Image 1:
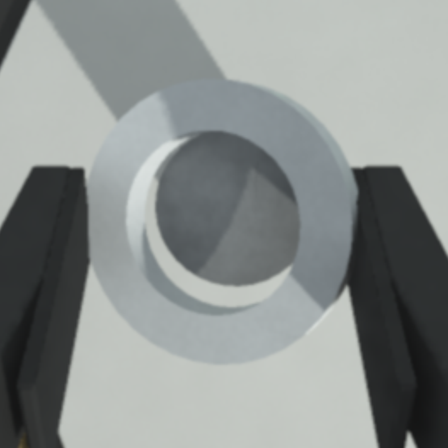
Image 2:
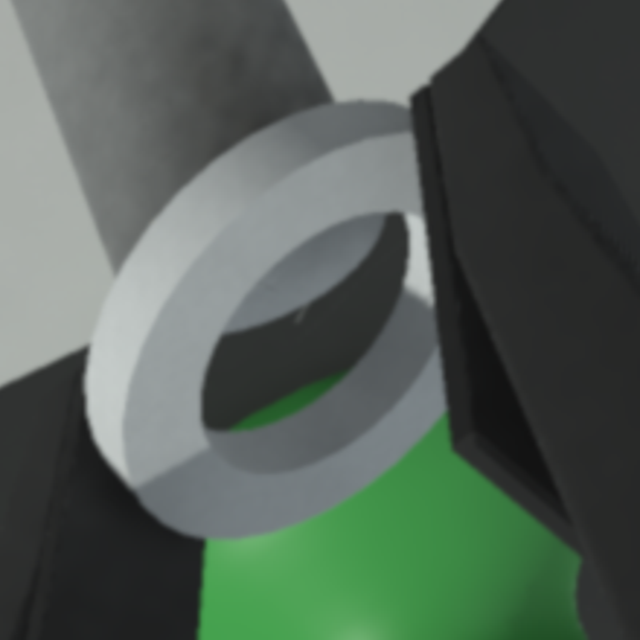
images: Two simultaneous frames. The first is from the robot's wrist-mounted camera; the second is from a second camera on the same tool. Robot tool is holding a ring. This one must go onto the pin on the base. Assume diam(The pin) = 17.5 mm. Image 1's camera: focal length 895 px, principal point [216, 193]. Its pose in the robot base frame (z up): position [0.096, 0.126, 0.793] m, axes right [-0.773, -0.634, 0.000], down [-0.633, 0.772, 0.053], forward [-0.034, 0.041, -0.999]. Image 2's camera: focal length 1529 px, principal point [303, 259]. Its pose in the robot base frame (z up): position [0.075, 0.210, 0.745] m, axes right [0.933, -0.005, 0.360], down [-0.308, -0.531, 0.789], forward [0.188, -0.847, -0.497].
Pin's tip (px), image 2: [256, 254]
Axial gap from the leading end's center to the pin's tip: 5.2 mm

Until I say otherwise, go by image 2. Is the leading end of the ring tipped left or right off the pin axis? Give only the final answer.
Left

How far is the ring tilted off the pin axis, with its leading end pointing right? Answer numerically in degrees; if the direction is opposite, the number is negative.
-17.8
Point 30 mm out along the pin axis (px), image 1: [244, 233]
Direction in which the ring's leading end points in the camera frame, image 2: [-0.58, -0.52, 0.63]
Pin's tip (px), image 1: [236, 206]

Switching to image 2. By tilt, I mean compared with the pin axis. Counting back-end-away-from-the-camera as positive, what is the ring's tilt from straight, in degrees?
-12.1 degrees
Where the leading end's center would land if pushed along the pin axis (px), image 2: [260, 240]

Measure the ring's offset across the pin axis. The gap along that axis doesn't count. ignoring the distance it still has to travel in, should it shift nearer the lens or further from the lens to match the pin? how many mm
further from the lens, 1.4 mm

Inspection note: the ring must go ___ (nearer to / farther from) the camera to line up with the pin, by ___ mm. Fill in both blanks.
Farther from, 1.4 mm
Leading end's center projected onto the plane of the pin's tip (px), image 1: [225, 214]
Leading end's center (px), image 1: [225, 218]
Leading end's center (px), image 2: [290, 307]
